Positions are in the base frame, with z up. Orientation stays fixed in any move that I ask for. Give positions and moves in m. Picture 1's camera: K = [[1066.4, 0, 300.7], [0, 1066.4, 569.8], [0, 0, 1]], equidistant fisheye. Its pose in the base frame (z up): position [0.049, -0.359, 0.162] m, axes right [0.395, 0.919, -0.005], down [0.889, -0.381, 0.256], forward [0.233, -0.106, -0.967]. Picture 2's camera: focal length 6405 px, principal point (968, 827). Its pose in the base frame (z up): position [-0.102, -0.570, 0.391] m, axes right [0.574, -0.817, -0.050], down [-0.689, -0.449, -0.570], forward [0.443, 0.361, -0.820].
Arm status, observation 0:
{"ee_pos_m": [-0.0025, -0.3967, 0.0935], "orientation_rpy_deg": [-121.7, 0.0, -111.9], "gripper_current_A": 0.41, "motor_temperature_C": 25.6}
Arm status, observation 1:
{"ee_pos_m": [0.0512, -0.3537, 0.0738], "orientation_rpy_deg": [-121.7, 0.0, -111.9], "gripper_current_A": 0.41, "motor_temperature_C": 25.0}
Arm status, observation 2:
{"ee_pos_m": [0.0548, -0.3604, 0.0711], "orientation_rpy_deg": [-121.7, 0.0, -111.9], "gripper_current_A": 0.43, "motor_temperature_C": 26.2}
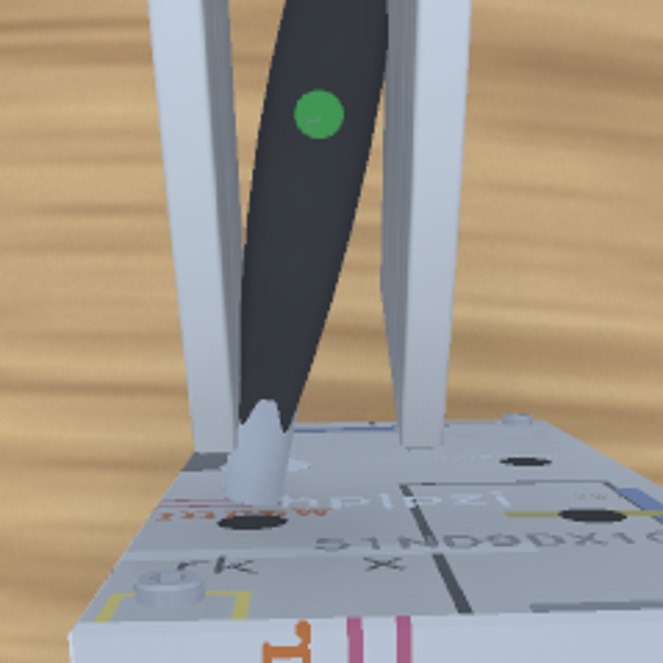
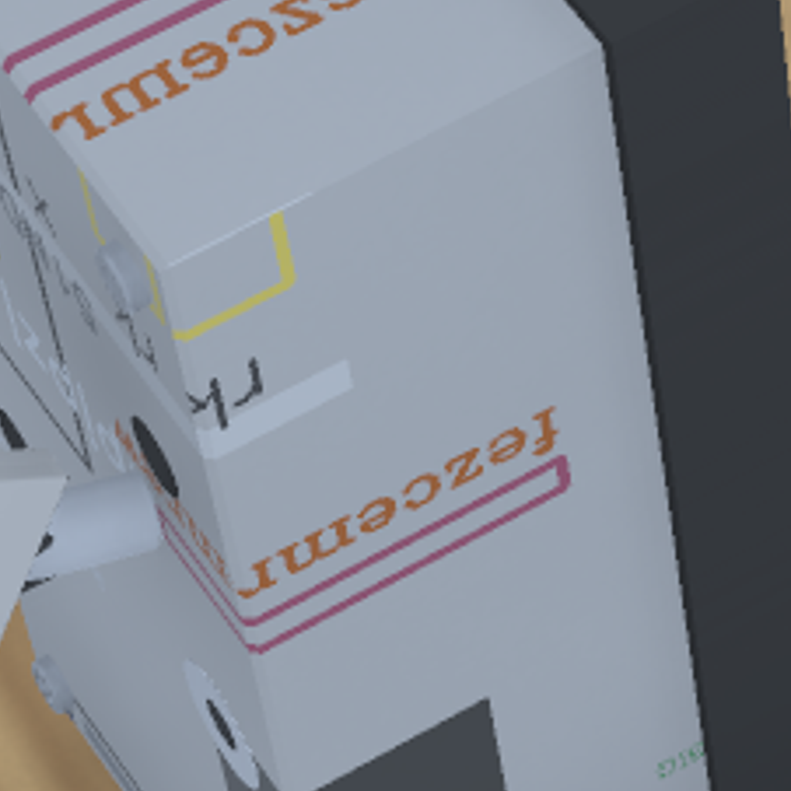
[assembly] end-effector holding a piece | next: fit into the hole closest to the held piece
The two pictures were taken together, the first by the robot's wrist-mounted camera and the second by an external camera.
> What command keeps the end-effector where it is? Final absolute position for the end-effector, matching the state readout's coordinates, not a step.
[0.0548, -0.3604, 0.0711]
